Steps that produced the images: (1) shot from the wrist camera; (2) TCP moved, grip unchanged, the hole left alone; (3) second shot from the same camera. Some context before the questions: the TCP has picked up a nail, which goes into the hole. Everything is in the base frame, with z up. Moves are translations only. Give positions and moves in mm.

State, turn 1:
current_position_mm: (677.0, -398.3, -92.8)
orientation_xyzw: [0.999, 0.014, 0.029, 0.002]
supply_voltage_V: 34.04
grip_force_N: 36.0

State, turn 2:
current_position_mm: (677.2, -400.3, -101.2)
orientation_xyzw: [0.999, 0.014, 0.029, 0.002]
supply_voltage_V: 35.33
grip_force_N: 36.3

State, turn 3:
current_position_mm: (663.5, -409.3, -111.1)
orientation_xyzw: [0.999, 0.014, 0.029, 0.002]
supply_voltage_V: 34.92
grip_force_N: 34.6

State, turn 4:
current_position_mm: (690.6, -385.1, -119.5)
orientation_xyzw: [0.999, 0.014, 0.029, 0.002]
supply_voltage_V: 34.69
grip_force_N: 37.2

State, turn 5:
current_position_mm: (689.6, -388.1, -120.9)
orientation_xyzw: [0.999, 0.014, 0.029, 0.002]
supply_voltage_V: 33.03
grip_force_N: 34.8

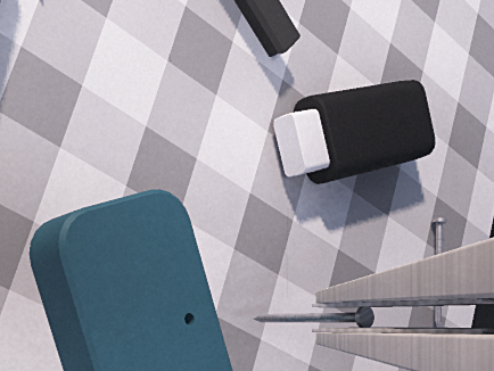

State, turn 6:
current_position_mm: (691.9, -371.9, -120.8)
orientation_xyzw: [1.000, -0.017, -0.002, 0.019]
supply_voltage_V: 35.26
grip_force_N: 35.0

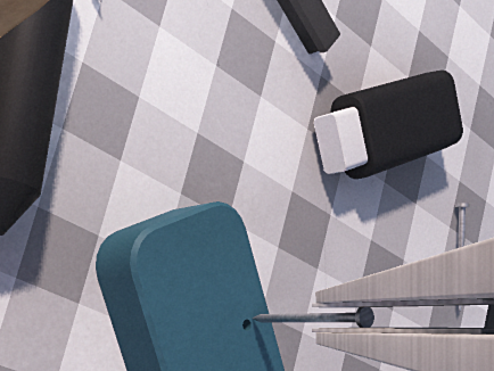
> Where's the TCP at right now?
(691.9, -371.9, -120.8)
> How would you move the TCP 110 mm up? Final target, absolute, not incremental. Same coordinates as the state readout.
(691.9, -371.9, -10.8)
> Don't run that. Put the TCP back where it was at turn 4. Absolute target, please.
(690.6, -385.1, -119.5)
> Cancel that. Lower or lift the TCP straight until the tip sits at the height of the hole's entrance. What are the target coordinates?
(691.9, -371.9, -121.0)
